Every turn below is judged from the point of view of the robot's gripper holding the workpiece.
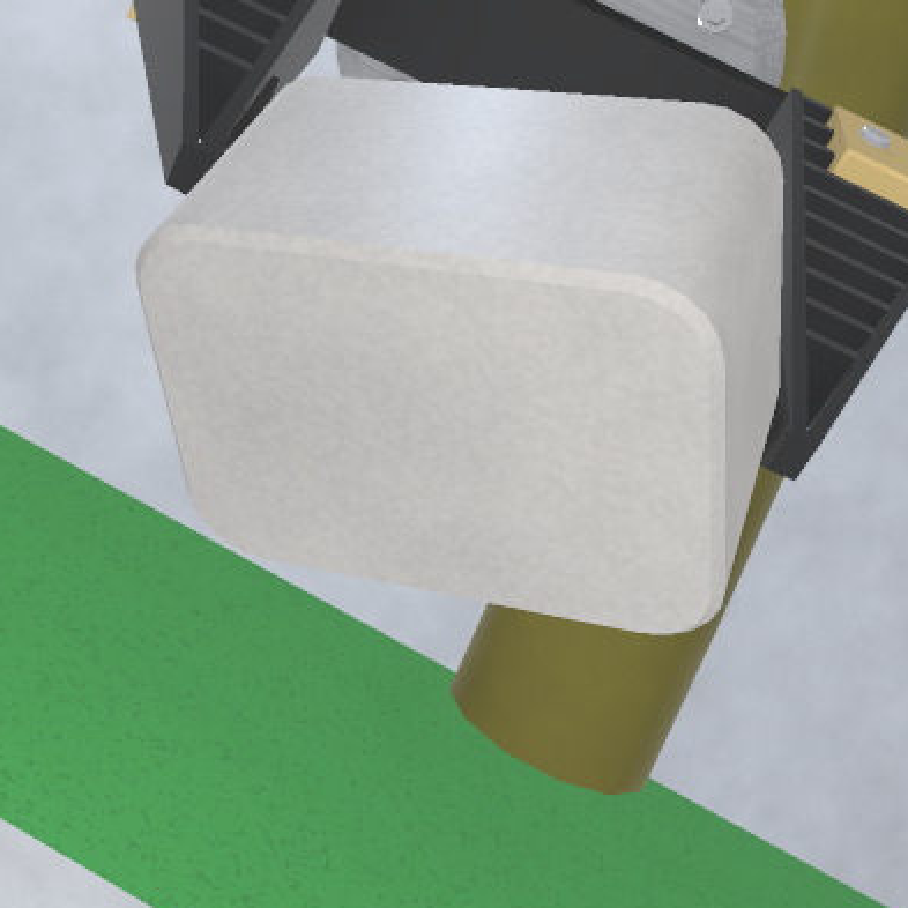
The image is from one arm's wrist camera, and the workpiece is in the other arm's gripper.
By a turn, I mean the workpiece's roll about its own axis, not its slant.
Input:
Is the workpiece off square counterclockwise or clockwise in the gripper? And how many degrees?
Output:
Clockwise, 29 deg
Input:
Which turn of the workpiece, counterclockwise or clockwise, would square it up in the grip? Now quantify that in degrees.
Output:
Counterclockwise, 29 deg
